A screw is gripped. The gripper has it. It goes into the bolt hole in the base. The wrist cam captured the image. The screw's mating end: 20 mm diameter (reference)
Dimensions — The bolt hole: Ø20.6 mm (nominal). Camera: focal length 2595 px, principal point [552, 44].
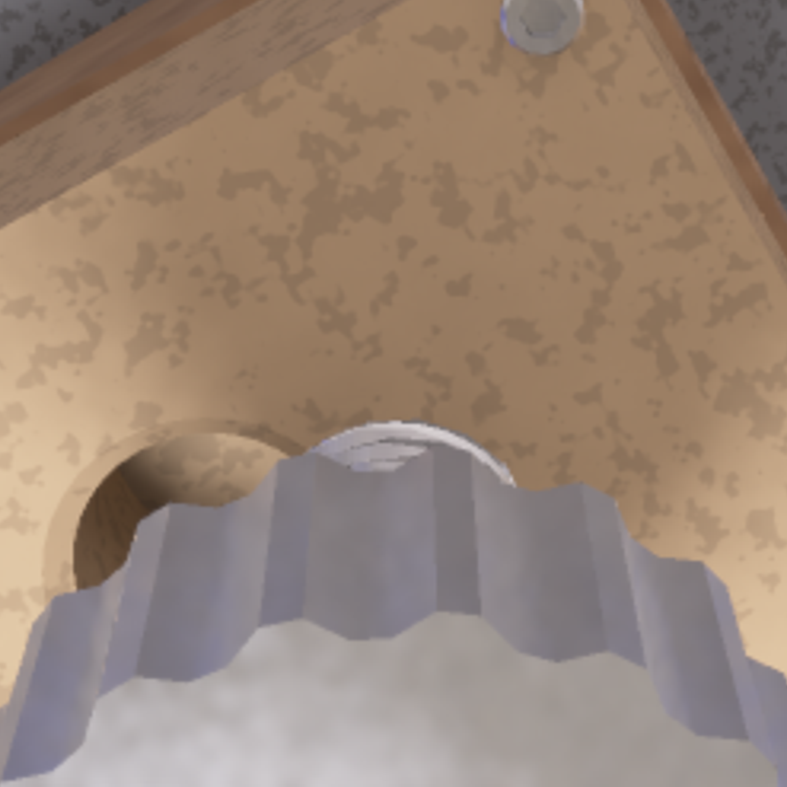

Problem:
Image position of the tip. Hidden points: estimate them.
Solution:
[395, 543]

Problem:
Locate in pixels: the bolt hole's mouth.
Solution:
[208, 572]

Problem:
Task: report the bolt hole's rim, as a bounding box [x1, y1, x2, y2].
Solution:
[70, 444, 345, 697]

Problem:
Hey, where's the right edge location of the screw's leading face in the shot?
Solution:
[522, 552]

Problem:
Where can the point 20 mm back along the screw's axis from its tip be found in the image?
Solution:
[395, 676]

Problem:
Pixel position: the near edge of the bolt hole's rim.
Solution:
[218, 443]

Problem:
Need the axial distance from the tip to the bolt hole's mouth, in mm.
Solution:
9.0

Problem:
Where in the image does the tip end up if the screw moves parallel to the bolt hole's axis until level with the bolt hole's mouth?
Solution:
[396, 491]

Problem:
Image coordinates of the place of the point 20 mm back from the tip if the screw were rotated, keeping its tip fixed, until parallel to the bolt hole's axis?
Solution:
[395, 676]

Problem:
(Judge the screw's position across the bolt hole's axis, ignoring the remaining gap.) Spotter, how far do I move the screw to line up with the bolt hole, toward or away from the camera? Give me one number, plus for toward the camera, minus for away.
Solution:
-7.6 mm
